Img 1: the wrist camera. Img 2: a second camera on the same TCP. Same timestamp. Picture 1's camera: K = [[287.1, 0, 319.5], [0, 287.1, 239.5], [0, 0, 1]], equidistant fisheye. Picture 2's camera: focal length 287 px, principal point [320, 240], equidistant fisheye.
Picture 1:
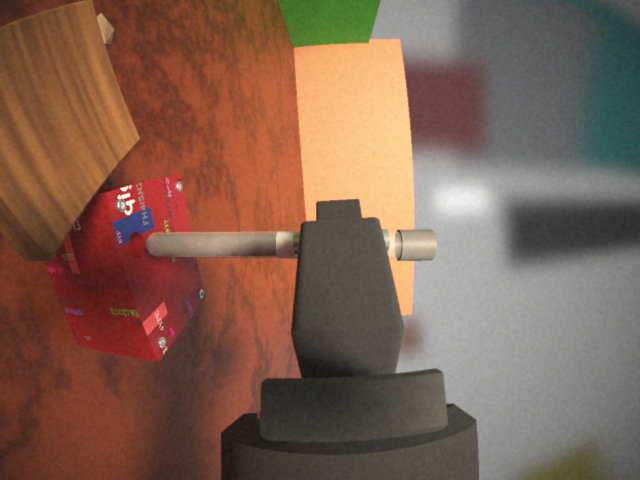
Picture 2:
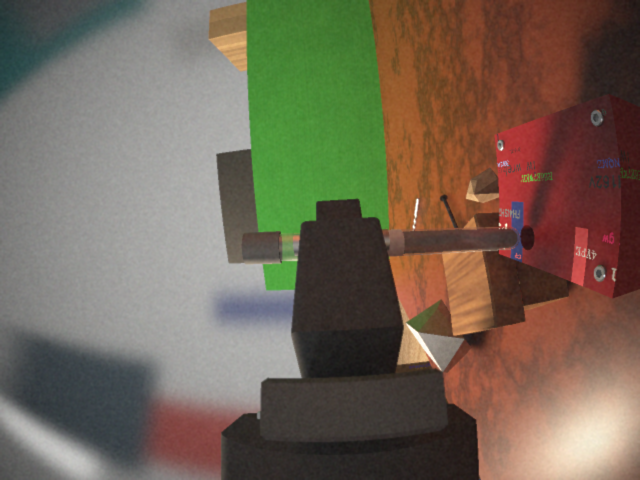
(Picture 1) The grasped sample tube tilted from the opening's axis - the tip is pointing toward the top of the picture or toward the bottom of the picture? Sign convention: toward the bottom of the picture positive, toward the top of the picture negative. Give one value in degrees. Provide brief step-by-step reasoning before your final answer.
Tip at [147, 244]
50 mm back along its center line: [289, 245]
If it were straight, that would be at [288, 235]
The difference has a component of 10.3 px toward the bottom of the picture
At about 3.38 px/mm, that's 10.3 / 3.38 = 3.0 mm
Its tail end leans asin(3.0 / 50) = 3° that way, so its tip points toward the top of the picture
Final answer: -3
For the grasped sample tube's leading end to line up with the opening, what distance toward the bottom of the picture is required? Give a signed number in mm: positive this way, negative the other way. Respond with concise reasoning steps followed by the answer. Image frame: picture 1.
Tip at [147, 244], opening at [136, 245]
Gap along the axis ≈ 4.9 mm
Pushed straight in, it lands at [137, 244]
Its miss has a component of 0.3 px toward the top of the picture
Scale that way ≈ 2.85 px/mm
Offset = 0.3 / 2.85 = 0.1 mm
Final answer: 0.1
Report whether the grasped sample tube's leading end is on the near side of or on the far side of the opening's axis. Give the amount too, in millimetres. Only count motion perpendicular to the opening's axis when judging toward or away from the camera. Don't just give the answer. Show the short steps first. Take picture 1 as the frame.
Picture 1: tip at [147, 244], opening at [136, 245]
Picture 2: tip at [517, 237], opening at [527, 237]
Let g be the gap along the axis, d the offset away from picture 1's camera, and s the offset downward in picture 1
s ≈ -0.1 mm
In picture 1 it looks 3.9 mm out along the axis: 0.77 g + 0.64 d = 3.9
In picture 2 it looks 3.9 mm out along the axis: 0.79 g - 0.27 d - 0.55 s = 3.9
Solving: g = 4.9 mm, d = 0.2 mm
Final answer: 0.2 mm to the far side
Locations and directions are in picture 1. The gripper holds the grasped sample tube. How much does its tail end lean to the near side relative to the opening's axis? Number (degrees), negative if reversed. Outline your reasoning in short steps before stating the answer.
If it were straight, the grasped sample tube would be seen about 52° from end-on
It's seen about 55° from end-on
Its tail end leans 55 - 52 = 3° to the far side, so its tip points to the near side
Final answer: -3
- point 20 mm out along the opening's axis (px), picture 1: [182, 242]
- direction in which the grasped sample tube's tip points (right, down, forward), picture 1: [-1.00, 0.00, 0.01]
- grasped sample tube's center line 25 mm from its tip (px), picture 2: [461, 240]
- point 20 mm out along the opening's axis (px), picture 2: [483, 240]
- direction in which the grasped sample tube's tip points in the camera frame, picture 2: [1.00, -0.04, 0.02]
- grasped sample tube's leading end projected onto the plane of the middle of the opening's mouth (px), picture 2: [527, 236]
